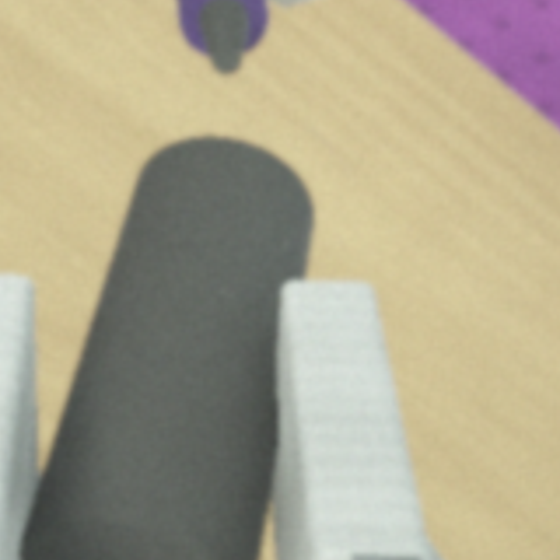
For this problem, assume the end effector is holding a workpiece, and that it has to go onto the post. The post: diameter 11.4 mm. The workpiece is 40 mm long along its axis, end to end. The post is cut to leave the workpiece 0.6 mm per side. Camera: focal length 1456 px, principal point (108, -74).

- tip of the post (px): (226, 61)
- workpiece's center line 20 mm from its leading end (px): (183, 376)
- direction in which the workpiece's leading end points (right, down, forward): [0.23, -0.51, 0.83]
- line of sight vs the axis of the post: 28 degrees
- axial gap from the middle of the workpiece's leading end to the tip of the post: 25.8 mm
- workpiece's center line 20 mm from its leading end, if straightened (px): (233, 349)
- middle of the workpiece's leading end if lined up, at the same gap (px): (237, 195)
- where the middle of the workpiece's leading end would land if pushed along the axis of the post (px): (215, 69)

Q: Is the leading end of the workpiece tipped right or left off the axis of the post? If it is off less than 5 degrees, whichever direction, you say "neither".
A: right

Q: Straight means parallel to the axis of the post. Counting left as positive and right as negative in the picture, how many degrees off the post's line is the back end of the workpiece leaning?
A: 12°

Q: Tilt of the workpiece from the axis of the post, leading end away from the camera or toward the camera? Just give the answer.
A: toward

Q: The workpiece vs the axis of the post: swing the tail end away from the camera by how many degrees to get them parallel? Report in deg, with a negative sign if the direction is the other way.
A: -8

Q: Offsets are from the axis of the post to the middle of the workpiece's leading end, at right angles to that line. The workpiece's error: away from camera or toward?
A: Away from the camera.

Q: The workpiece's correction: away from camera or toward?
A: Toward the camera.
